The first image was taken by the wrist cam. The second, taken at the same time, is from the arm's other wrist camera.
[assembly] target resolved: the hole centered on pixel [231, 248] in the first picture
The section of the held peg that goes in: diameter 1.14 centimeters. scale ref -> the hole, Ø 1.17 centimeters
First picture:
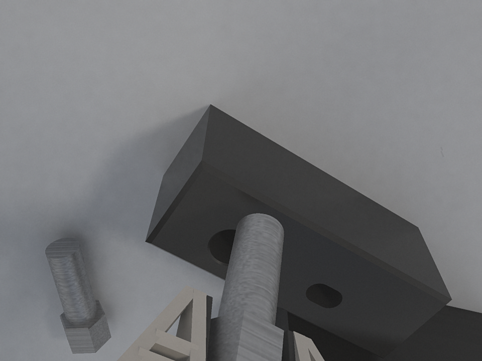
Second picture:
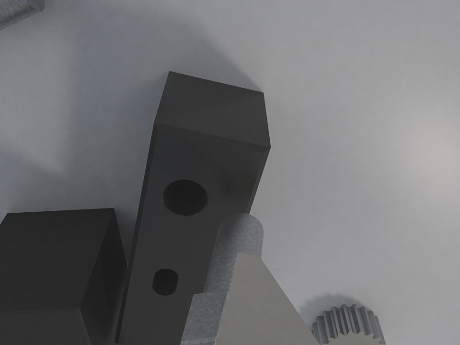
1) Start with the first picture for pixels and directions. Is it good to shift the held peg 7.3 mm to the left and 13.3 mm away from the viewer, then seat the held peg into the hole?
No. Tilt the held peg's tail end 7° to the right and 4° toward the viewer, pivoting on its tip. Then make that move, and push it straight in.

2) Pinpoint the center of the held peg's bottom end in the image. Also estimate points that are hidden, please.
(260, 232)

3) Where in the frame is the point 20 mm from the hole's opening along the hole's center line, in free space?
(228, 301)

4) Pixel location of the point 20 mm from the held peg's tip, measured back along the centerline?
(250, 295)

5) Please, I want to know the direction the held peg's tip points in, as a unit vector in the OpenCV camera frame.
[0.13, -0.57, 0.81]

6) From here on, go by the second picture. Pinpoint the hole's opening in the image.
(184, 199)

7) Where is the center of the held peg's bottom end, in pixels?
(241, 231)

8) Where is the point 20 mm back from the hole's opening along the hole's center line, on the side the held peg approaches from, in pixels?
(178, 248)

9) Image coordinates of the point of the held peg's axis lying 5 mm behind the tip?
(239, 243)

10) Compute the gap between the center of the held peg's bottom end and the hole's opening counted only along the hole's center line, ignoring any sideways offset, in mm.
10.5

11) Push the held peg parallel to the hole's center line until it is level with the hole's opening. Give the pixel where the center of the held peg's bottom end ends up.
(240, 207)

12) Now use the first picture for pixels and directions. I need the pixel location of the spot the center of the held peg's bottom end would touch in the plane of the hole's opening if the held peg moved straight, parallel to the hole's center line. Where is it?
(259, 207)

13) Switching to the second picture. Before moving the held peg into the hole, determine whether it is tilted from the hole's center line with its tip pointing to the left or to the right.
right

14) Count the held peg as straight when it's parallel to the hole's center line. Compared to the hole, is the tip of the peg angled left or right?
Right.

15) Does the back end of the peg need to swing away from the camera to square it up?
Yes

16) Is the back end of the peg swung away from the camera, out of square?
No
